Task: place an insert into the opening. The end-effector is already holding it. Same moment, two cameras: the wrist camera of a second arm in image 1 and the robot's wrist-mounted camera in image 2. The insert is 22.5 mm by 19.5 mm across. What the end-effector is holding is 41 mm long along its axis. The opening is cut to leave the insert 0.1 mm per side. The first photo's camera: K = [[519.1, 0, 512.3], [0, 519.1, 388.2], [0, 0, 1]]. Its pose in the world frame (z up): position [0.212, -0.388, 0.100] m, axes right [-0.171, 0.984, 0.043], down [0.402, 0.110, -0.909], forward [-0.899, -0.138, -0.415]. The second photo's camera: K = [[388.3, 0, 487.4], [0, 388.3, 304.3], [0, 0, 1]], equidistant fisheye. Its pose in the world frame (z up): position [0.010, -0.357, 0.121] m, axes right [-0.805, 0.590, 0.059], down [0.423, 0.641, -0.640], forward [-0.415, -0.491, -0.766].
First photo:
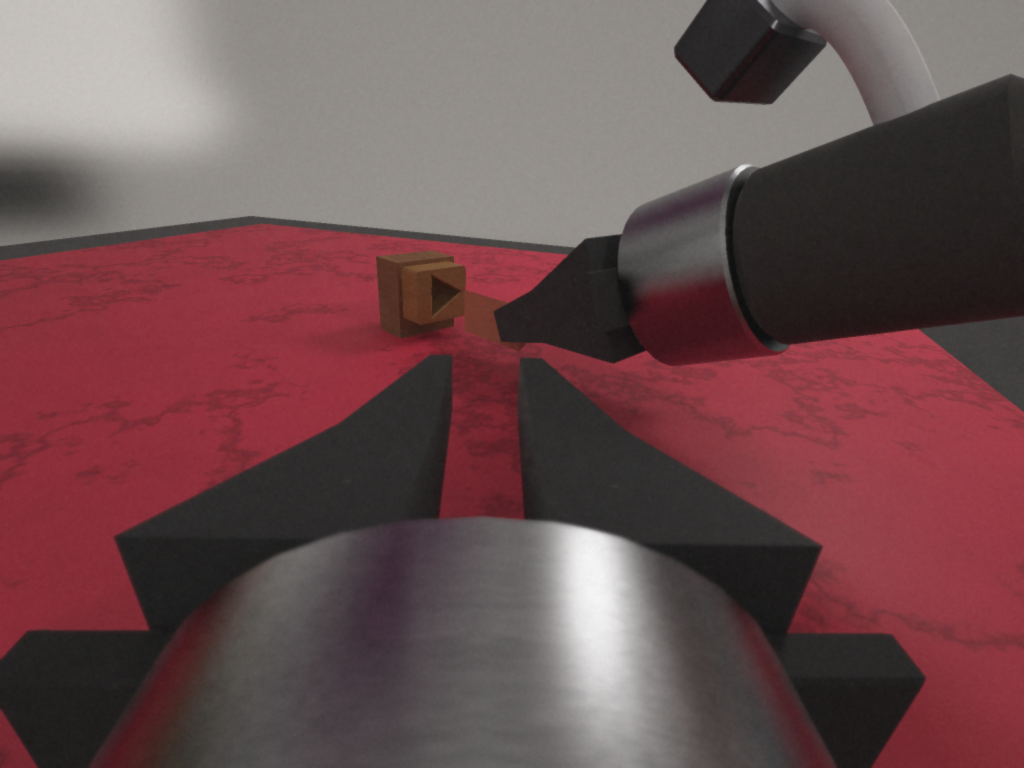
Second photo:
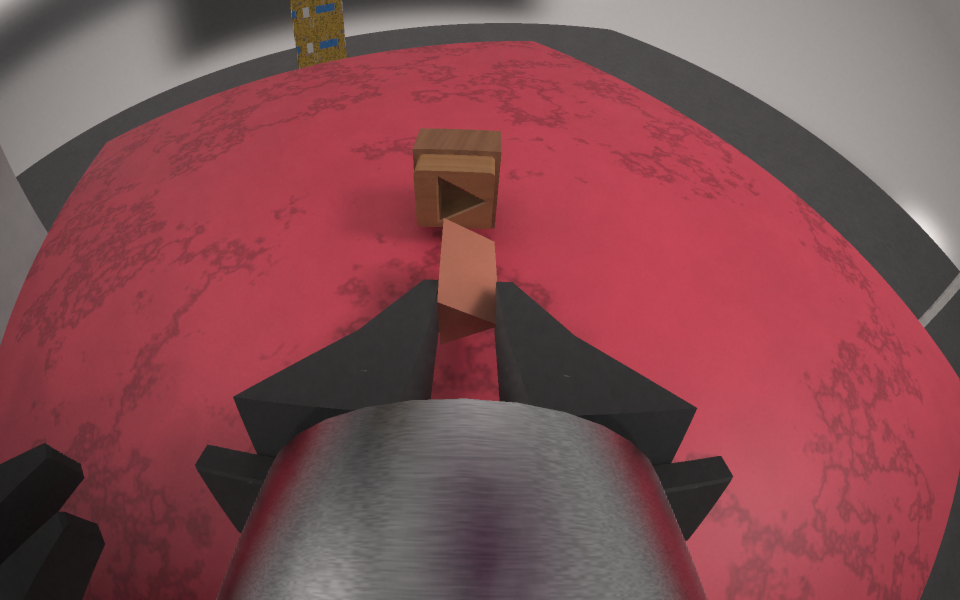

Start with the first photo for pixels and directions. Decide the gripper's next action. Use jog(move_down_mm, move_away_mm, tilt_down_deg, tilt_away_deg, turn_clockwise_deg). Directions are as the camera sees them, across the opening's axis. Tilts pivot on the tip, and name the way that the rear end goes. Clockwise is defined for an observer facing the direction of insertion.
jog(-1.3, -5.4, 1, -2, 0)
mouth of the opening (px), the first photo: (442, 294)
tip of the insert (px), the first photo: (473, 308)
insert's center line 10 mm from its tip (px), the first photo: (486, 312)
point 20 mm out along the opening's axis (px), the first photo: (464, 302)
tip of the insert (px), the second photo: (461, 241)
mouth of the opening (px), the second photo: (453, 200)
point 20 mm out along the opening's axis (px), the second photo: (450, 230)
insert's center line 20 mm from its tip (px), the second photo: (460, 278)
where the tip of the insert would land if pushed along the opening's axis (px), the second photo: (464, 207)
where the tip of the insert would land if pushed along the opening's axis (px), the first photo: (448, 299)
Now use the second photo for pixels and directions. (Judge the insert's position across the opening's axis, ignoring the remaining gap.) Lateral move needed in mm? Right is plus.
-5 mm
